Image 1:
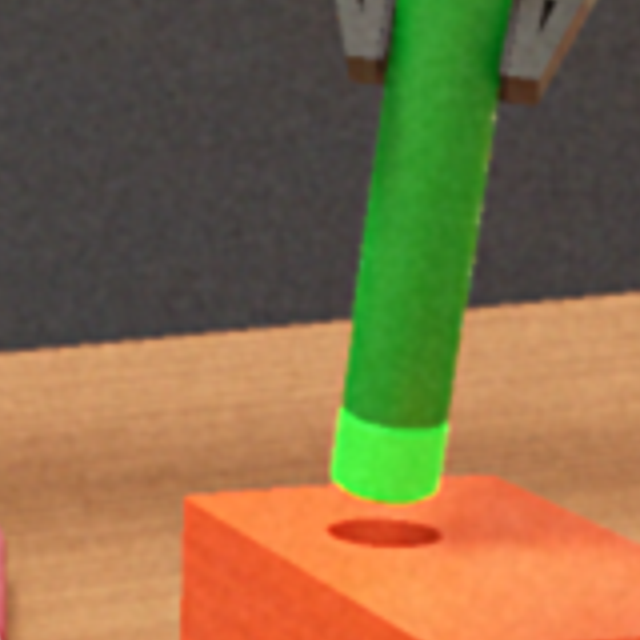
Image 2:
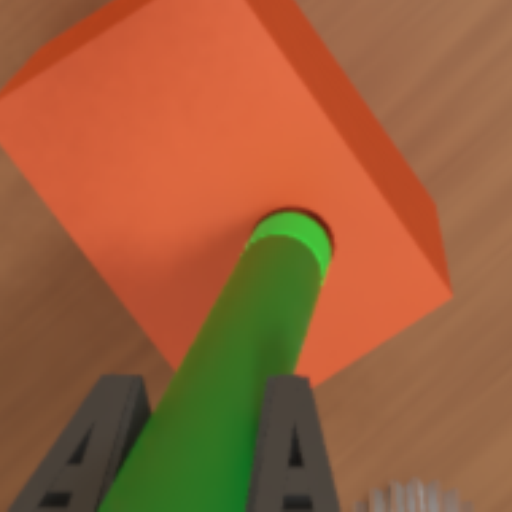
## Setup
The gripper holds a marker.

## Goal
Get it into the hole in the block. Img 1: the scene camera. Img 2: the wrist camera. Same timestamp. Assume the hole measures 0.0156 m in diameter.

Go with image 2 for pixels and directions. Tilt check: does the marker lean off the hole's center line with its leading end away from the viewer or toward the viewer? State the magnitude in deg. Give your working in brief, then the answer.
Leading end at [289, 252]
50 mm back along its center line: [226, 399]
If it were straight, that would be at [268, 455]
The difference has a component of 49.7 px toward the viewer
At about 7.41 px/mm, that's 49.7 / 7.41 = 6.7 mm
Its rear end leans asin(6.7 / 50) = 8° that way, so its leading end points away from the viewer
Answer: away, 8°
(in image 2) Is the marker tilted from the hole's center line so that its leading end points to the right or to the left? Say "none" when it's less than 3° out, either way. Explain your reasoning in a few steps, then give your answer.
Leading end at [289, 252]
50 mm back along its center line: [226, 399]
If it were straight, that would be at [268, 455]
The difference has a component of 48.0 px to the left
At about 8.11 px/mm, that's 48.0 / 8.11 = 5.9 mm
Its rear end leans asin(5.9 / 50) = 7° that way, so its leading end points to the right
Answer: right
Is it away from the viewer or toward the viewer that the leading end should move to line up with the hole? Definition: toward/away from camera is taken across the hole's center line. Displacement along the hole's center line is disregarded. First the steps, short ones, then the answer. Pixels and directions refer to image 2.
Image 2: leading end at [289, 252], hole at [291, 246]
Image 1: leading end at [383, 486], hole at [384, 532]
Let g be the gap along the axis, d the offset away from image 2's camera, and s the offset to the right in image 2
s ≈ -0.2 mm
In image 2 it looks 0.9 mm out along the axis: 0.47 g + 0.88 d = 0.9
In image 1 it looks 6.2 mm out along the axis: 0.97 g + 0.25 d + 0.05 s = 6.2
Solving: g = 7.1 mm, d = -2.8 mm
Answer: away
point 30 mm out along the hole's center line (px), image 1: [394, 317]
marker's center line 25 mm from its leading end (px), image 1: [408, 313]
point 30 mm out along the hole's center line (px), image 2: [281, 346]
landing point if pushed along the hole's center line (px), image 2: [291, 232]
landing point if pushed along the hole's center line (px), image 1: [381, 538]
